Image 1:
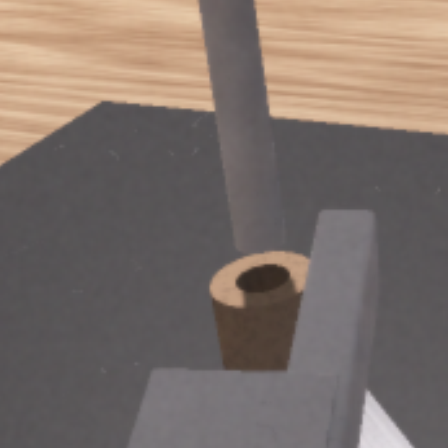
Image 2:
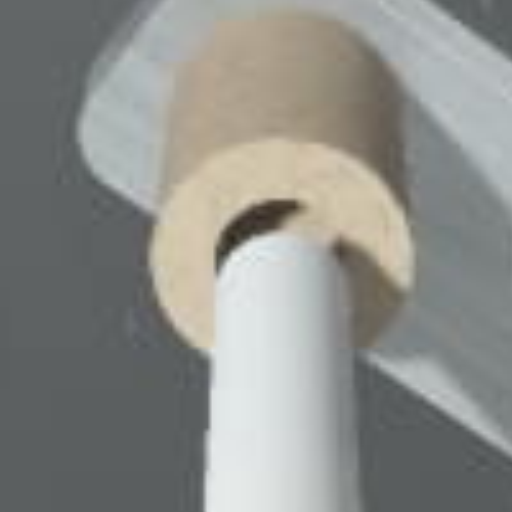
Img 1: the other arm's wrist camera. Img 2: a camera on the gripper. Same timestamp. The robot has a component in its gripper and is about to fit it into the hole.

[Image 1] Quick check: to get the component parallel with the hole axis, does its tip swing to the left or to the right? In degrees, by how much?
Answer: 0.8° right
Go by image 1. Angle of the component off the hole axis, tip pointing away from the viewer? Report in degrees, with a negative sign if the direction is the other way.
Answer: -0.2
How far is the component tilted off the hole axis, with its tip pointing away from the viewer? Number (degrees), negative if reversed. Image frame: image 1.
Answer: -0.2
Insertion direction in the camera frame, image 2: [0.03, -0.54, 0.84]
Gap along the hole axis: 9.1 mm
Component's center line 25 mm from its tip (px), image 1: (246, 142)
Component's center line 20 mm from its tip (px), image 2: (282, 398)
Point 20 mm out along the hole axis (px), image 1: (250, 201)
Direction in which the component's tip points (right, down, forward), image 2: [0.02, -0.53, 0.85]
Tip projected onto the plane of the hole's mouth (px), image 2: (283, 249)
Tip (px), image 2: (282, 293)
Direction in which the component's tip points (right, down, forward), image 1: [0.08, 0.95, 0.31]
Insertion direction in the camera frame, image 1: [0.09, 0.94, 0.32]
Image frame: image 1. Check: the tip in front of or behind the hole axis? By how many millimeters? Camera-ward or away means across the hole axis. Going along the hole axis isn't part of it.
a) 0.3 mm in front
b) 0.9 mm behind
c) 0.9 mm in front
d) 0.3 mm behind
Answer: b
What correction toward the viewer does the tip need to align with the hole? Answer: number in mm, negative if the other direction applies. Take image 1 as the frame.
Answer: 0.9
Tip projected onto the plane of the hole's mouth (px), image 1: (266, 275)
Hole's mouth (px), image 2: (281, 261)
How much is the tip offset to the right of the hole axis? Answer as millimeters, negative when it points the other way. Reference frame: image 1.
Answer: 0.9
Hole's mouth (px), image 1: (262, 278)
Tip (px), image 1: (260, 241)
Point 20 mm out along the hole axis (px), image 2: (279, 362)
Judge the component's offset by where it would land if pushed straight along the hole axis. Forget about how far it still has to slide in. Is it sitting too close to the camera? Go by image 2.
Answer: Yes
